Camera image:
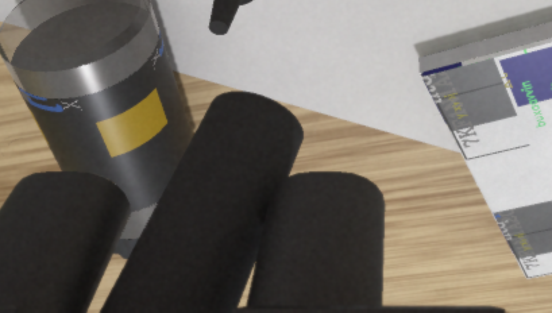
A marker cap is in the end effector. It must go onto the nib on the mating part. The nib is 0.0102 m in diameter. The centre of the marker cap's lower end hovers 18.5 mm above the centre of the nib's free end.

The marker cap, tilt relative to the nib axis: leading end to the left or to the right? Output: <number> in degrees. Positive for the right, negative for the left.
11

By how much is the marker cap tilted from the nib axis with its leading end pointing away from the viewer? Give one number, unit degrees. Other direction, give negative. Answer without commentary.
-9

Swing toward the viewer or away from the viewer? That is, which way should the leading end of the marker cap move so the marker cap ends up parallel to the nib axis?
Away

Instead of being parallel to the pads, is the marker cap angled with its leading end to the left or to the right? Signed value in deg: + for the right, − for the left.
13

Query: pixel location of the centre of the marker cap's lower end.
[257, 121]

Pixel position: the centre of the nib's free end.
[218, 28]

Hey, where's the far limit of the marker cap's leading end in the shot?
[251, 144]

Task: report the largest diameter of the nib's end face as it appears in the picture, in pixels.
20

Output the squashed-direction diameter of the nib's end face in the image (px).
14

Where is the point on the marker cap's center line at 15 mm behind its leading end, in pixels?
[210, 223]

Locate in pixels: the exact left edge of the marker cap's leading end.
[211, 103]

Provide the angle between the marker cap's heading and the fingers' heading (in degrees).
19

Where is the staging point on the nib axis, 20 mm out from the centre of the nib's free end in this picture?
[186, 129]

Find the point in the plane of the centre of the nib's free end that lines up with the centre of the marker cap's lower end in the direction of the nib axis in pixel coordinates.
[277, 29]

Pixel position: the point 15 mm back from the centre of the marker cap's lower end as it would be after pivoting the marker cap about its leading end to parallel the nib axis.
[236, 220]

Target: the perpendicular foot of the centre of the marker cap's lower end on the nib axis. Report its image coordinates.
[189, 120]
